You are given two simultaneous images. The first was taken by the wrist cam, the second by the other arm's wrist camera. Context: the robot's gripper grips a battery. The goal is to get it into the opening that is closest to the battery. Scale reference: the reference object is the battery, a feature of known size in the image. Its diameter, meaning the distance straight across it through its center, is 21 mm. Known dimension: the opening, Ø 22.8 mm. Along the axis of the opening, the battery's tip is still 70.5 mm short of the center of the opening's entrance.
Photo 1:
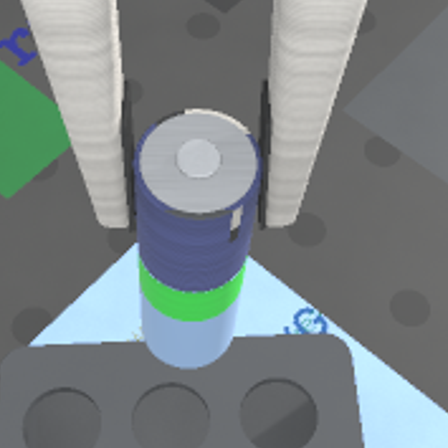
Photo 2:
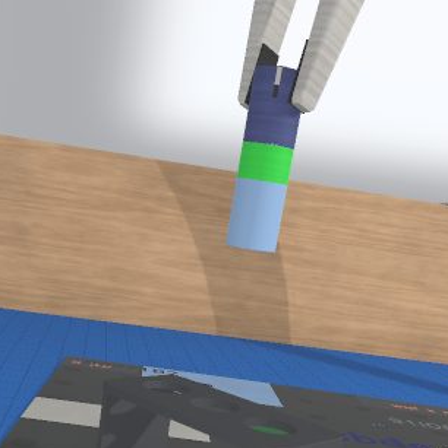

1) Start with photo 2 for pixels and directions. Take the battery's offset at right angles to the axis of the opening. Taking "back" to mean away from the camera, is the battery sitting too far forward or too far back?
too far forward

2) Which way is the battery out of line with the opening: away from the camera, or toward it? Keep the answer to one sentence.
It is out of line toward the camera.

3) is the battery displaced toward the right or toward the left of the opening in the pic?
toward the right

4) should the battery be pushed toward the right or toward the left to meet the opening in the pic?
toward the left

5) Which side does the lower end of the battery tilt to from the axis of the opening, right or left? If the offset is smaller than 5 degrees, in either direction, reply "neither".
neither

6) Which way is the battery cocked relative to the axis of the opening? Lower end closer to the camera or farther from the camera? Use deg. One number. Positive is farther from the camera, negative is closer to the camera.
+2.1
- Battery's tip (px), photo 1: (188, 324)
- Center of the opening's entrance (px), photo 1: (170, 420)
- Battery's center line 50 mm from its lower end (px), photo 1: (194, 219)
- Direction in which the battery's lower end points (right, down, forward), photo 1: [-0.05, 0.49, 0.87]
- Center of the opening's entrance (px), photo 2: (214, 405)
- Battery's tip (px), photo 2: (250, 248)
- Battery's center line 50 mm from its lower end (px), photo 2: (272, 124)
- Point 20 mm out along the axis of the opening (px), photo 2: (221, 361)
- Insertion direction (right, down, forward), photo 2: [-0.14, 0.96, 0.23]
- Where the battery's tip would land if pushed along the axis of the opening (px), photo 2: (224, 408)
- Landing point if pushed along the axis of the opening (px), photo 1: (190, 420)

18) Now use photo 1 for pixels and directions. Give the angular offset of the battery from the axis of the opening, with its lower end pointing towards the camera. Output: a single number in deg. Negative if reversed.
-1.2
